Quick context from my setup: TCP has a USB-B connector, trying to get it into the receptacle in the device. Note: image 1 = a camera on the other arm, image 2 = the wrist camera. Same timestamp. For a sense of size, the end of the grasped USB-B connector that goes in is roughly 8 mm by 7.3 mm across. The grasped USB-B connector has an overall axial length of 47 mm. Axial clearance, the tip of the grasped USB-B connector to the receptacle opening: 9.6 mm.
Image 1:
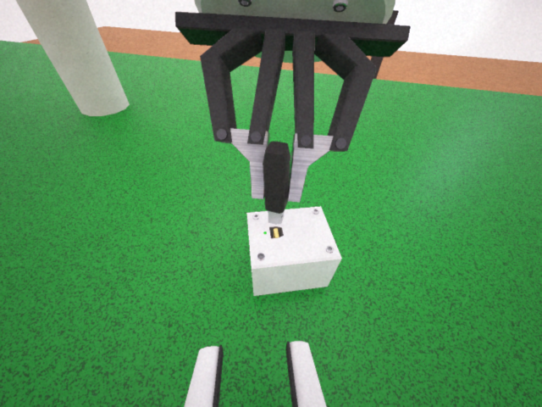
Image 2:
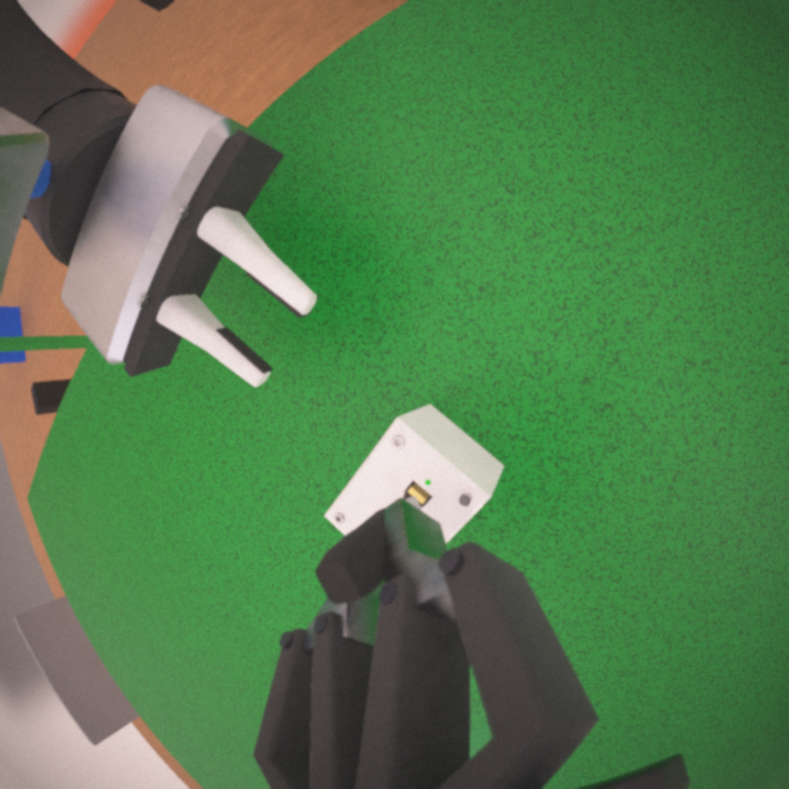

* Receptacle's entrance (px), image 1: (276, 232)
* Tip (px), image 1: (276, 219)
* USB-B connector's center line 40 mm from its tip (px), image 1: (276, 160)
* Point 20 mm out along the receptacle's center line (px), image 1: (278, 209)
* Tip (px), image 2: (410, 510)
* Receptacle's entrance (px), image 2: (415, 496)
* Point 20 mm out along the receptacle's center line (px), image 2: (392, 519)
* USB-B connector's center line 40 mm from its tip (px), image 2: (351, 570)
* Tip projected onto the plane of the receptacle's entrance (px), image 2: (420, 500)
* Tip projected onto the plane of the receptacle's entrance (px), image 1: (275, 229)

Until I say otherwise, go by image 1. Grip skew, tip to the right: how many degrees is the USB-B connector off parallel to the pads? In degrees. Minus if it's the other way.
3.0

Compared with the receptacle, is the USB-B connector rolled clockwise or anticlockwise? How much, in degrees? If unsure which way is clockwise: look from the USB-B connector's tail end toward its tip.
Clockwise, 26.0°

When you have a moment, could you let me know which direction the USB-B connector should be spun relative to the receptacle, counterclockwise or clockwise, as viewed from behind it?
Counterclockwise

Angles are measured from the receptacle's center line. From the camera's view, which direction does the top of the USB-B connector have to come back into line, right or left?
Right

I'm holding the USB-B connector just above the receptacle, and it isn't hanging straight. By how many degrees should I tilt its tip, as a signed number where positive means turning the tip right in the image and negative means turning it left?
-2.4°

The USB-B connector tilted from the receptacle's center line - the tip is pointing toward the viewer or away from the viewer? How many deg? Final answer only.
Away, 0.6°

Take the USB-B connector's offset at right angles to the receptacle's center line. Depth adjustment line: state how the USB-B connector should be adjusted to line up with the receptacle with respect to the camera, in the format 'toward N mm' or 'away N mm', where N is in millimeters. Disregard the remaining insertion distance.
toward 2.0 mm

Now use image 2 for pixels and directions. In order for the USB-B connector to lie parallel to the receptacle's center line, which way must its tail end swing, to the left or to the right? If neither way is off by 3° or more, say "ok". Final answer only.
ok
